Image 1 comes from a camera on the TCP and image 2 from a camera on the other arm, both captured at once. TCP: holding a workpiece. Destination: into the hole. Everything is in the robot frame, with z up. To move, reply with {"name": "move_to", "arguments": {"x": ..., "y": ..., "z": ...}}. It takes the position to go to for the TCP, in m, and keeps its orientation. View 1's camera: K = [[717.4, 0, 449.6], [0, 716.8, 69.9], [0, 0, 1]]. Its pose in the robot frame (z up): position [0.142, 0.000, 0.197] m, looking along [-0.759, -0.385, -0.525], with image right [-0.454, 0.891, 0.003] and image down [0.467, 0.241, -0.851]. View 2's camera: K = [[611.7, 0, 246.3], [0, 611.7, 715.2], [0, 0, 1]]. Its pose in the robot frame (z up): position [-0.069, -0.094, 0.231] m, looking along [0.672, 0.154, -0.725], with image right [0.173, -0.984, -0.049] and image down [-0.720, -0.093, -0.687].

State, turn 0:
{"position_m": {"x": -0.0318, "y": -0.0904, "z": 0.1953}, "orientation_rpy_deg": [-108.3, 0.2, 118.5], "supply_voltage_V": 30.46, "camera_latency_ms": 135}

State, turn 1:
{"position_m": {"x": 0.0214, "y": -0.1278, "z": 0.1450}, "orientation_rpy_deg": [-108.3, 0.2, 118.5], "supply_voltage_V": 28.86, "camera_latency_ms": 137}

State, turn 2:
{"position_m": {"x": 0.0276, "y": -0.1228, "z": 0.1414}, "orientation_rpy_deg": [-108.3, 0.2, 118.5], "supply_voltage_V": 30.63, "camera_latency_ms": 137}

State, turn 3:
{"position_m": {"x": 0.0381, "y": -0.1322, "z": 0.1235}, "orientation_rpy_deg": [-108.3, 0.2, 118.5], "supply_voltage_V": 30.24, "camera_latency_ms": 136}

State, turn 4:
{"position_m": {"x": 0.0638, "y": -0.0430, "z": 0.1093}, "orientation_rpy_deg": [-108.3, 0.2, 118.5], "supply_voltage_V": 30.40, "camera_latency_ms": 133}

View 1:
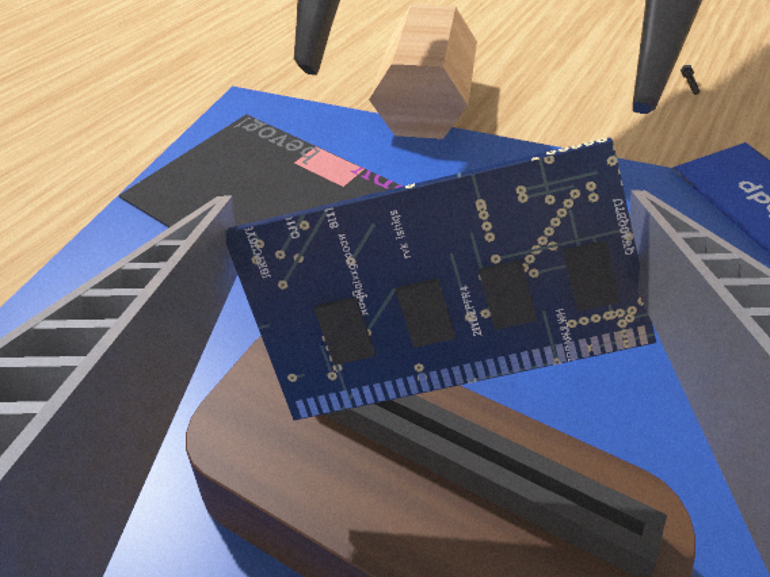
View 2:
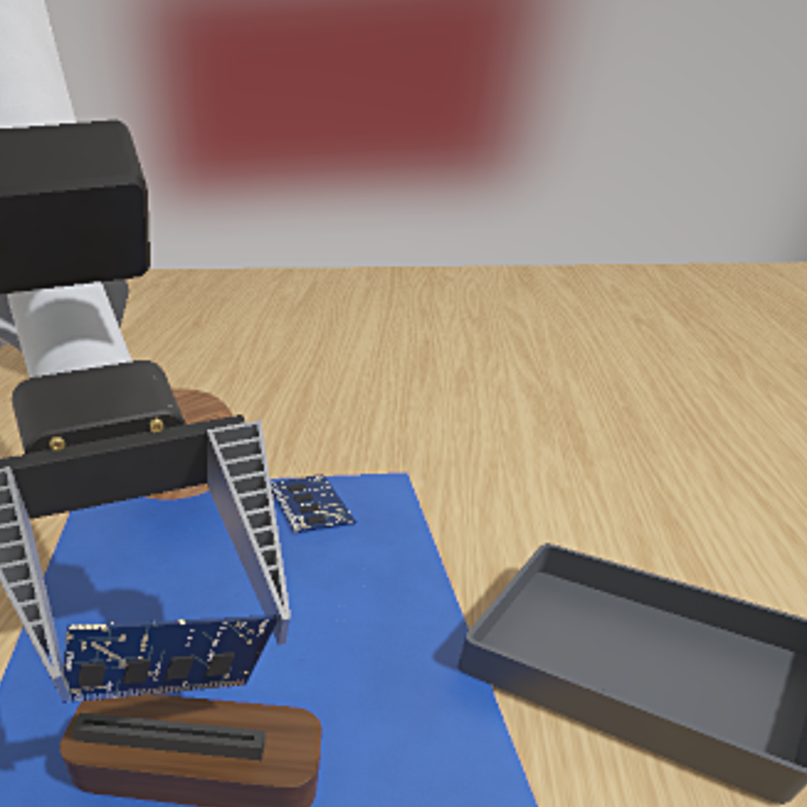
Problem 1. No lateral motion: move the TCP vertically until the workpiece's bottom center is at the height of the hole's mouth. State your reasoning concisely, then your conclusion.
Now at {"x": 0.0638, "y": -0.0430, "z": 0.1093}
Move by {"x": 0.0000, "y": 0.0000, "z": -0.0193}
x: 0.0638 + 0.0000 = 0.0638
y: -0.0430 + 0.0000 = -0.0430
z: 0.1093 - 0.0193 = 0.0900
Final answer: {"name": "move_to", "arguments": {"x": 0.0638, "y": -0.0430, "z": 0.0900}}
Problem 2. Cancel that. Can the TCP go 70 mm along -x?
{"name": "move_to", "arguments": {"x": -0.0062, "y": -0.0430, "z": 0.1093}}
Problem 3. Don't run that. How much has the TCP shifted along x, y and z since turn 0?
{"x": 0.0956, "y": 0.0474, "z": -0.0860}
